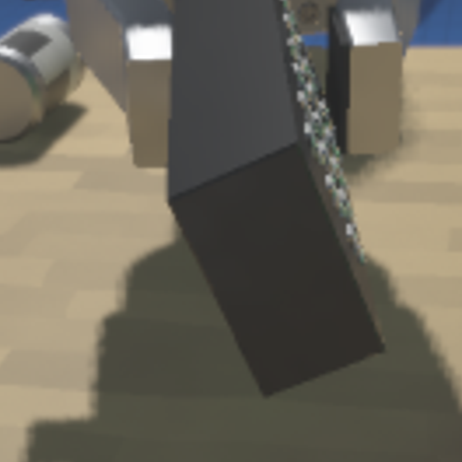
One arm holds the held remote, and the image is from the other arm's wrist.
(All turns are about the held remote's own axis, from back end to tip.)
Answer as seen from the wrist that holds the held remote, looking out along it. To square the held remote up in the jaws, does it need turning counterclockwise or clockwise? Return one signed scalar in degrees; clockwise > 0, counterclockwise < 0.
-22
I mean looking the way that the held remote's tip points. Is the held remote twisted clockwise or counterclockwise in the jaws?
Clockwise
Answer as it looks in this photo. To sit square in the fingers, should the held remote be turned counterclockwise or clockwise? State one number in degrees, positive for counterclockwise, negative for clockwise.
-22
